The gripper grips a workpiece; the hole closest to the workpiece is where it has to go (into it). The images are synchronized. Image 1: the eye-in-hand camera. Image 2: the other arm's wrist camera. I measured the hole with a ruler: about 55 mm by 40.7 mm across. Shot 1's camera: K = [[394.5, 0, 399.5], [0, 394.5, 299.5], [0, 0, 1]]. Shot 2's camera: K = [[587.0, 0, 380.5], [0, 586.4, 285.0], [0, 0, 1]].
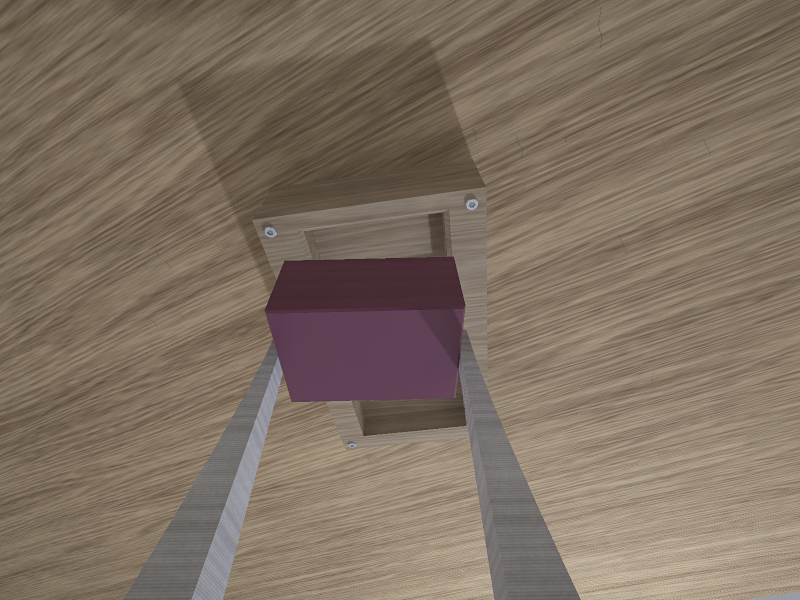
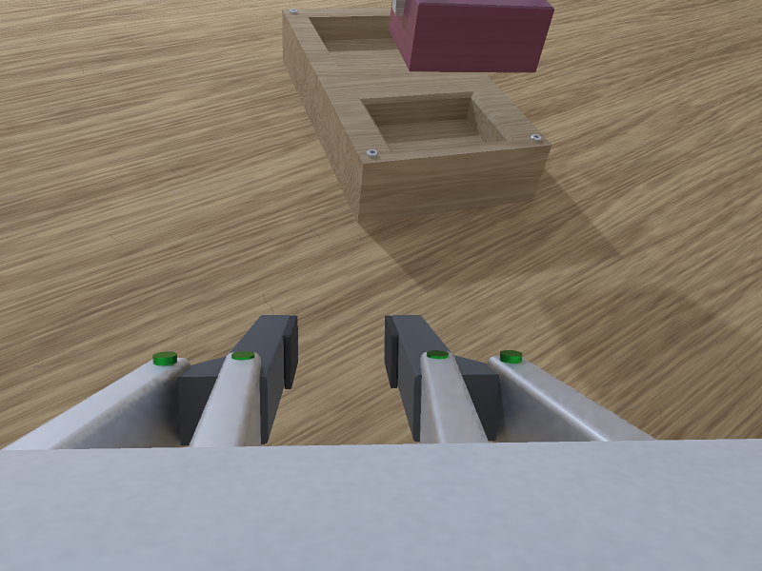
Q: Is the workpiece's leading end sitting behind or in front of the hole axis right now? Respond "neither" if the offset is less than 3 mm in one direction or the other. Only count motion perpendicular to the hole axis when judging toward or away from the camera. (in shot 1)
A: In front
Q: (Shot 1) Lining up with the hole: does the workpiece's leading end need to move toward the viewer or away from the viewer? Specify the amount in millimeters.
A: Away, 8.0 mm
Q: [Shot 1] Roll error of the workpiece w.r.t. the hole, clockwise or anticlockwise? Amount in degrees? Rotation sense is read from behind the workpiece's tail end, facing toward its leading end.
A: Clockwise, 7°
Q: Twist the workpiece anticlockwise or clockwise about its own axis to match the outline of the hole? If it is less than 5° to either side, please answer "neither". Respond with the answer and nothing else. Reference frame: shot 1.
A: Anticlockwise
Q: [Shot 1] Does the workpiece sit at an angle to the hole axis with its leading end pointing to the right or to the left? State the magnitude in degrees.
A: 0°
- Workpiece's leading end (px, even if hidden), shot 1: (372, 305)
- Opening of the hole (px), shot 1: (381, 268)
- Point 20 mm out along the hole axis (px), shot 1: (380, 297)
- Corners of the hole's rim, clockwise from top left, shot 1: (302, 233), (444, 214), (450, 298), (328, 313)
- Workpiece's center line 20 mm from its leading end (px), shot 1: (370, 347)
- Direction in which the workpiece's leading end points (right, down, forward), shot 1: [-0.02, -0.61, 0.79]
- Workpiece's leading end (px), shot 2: (459, 51)
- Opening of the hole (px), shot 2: (435, 119)
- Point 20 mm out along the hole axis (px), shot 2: (443, 77)
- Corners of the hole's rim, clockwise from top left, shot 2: (364, 100), (471, 93), (509, 137), (393, 148)
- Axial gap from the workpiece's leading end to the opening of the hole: 34.8 mm
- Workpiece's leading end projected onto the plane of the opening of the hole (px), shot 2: (444, 128)
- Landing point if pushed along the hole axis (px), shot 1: (376, 251)
